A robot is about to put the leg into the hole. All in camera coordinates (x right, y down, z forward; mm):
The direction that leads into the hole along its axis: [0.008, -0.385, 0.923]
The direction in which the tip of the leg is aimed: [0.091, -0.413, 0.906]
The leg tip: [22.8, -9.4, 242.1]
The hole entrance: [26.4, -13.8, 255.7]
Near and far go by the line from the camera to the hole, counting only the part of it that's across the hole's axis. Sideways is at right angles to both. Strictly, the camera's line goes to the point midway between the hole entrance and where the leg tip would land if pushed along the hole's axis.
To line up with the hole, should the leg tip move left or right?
Right
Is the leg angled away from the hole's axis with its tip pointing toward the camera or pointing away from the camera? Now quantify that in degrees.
0.6° toward
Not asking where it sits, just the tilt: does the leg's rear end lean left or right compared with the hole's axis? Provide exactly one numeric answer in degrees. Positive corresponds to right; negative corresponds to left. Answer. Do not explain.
-5.1
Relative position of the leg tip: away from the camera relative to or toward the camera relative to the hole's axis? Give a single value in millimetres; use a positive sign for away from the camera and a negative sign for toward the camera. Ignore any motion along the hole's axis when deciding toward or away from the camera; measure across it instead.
-2.0
